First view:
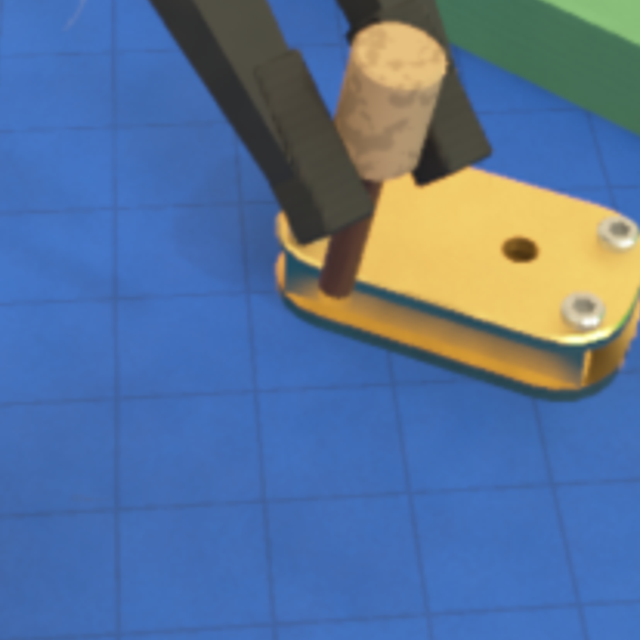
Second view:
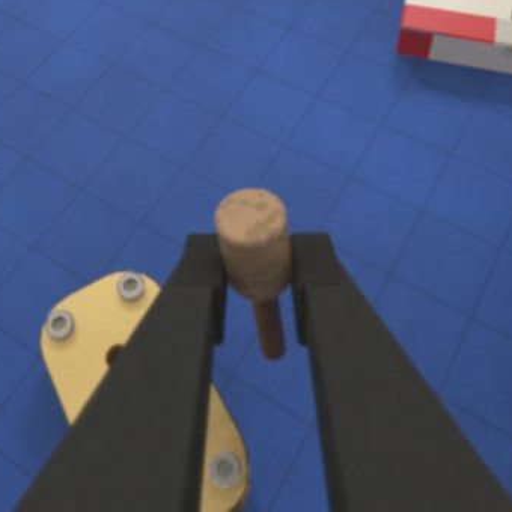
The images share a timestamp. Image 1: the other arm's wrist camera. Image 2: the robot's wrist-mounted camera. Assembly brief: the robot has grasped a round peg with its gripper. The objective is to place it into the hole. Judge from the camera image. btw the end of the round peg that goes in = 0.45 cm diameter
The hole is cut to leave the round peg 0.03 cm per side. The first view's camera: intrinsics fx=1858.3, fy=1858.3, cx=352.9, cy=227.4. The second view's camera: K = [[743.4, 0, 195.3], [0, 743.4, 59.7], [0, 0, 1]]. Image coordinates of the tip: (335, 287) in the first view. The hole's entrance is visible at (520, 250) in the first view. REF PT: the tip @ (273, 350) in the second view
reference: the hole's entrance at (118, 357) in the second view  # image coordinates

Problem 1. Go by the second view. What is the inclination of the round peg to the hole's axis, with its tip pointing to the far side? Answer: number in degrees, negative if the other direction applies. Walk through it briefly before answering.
If it were straight, the round peg would be seen about 20° from end-on
It's seen about 28° from end-on
Its upper end leans 28 - 20 = 8° to the far side, so its tip points to the near side
Answer: -8
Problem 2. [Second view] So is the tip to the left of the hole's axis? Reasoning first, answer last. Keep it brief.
Tip at (273, 350), hole at (118, 357)
Gap along the axis ≈ 8.8 mm
Pushed straight in, it lands at (273, 367)
Its miss has a component of 149.6 px right
Scale that way ≈ 5.32 px/mm
Offset = 149.6 / 5.32 = 28.1 mm
Answer: no
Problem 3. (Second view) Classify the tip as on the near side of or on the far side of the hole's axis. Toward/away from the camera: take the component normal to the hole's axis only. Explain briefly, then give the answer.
The second view: tip at (273, 350), hole at (118, 357)
The first view: tip at (335, 287), hole at (520, 250)
Let g be the gap along the axis, d the offset away from the second view's camera, and s the offset to the right in the second view
s ≈ 28.1 mm
In the second view it looks -11.4 mm out along the axis: 0.37 g + 0.9 d - 0.23 s = -11.4
In the first view it looks -7.5 mm out along the axis: 0.72 g - 0.34 d - 0.6 s = -7.5
Solving: g = 8.7 mm, d = -9.1 mm
Answer: near side
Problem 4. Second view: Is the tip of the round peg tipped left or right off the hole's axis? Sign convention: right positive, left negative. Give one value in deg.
+3
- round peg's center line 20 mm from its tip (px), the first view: (366, 174)
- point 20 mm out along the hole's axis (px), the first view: (535, 135)
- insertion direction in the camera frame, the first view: [-0.03, 0.72, 0.69]
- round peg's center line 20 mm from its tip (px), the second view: (262, 287)
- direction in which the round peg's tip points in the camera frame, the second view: [0.16, 0.75, 0.64]
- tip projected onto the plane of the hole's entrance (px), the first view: (333, 337)
